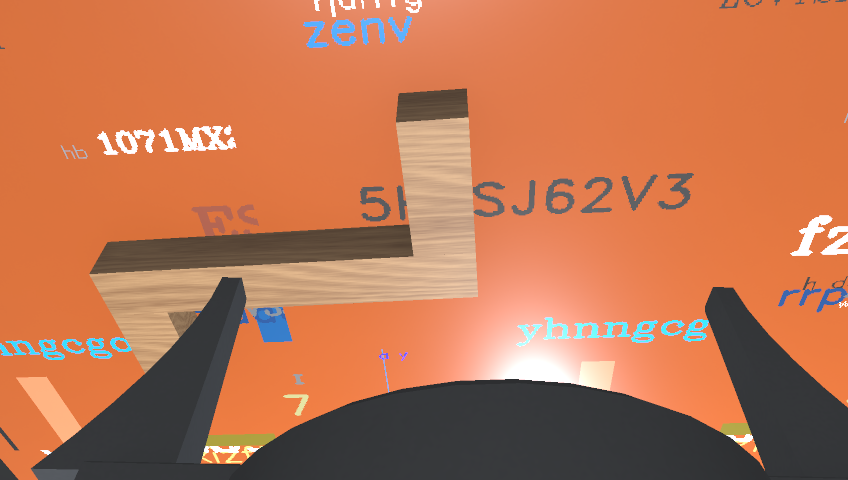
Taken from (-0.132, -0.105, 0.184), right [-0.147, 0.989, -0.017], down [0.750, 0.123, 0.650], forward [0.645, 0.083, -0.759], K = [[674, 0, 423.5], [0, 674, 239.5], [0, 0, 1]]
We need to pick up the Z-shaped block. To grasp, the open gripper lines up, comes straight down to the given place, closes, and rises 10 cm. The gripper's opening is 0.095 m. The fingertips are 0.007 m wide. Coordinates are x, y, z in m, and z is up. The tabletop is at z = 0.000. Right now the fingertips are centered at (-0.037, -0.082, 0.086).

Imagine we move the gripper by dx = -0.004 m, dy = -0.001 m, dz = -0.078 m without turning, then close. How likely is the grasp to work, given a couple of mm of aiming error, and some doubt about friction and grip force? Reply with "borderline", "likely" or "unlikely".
unlikely
